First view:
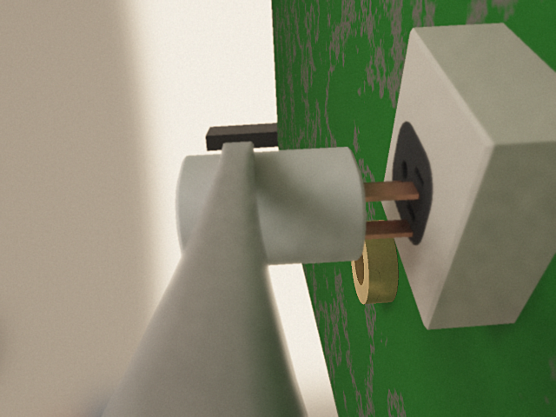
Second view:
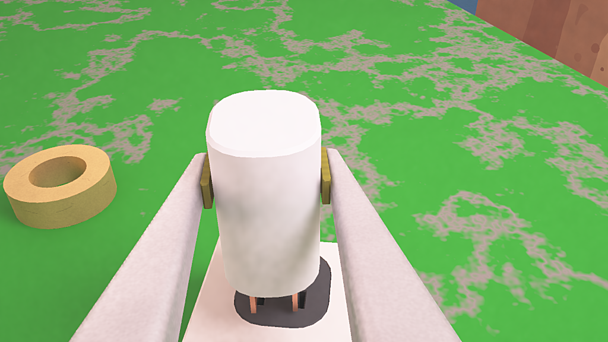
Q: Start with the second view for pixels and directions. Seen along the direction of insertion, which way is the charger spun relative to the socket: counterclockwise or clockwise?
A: It's spun counterclockwise.
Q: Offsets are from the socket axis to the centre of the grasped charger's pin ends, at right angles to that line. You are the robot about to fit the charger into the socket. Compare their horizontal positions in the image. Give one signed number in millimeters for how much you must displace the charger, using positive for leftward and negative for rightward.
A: -3.1 mm
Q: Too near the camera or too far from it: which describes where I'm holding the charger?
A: Too near the camera.
